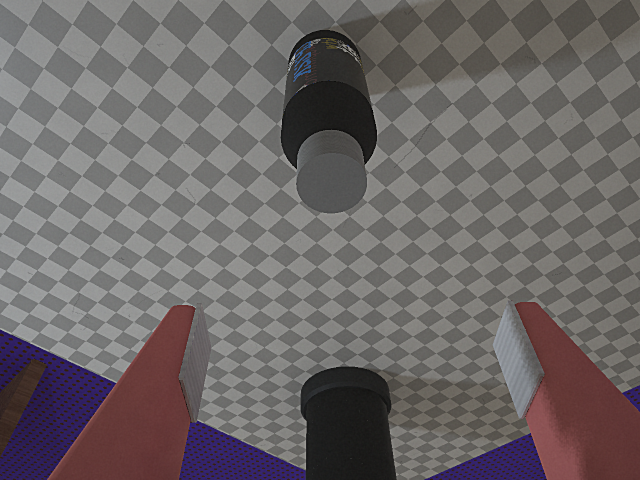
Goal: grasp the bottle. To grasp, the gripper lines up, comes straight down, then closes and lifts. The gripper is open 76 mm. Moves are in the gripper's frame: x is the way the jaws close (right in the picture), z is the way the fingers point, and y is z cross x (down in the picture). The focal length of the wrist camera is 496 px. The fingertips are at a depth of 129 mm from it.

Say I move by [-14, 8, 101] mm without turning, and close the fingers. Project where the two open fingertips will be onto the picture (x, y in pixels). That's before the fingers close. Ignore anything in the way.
[215, 159] and [392, 158]

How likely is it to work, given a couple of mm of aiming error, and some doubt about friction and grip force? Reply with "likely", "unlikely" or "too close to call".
likely
